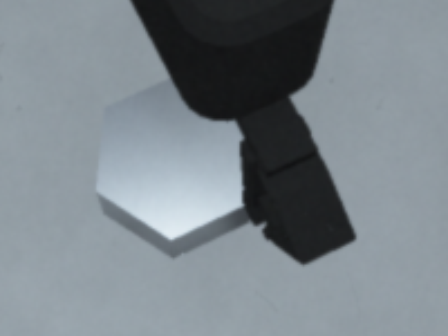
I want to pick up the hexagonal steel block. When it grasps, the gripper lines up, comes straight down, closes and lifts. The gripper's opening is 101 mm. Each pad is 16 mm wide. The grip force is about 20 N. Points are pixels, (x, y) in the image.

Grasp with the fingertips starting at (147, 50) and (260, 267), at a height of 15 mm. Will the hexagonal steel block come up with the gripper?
Yes
